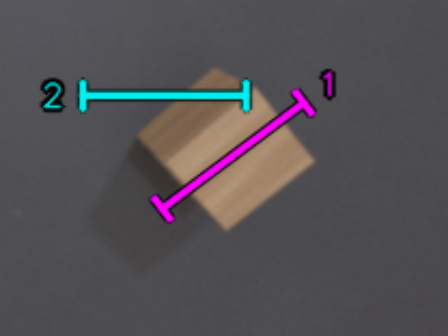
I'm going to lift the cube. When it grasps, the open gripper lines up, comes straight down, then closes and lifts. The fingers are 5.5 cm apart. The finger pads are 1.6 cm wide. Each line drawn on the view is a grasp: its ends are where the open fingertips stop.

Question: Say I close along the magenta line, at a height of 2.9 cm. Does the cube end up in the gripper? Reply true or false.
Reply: true
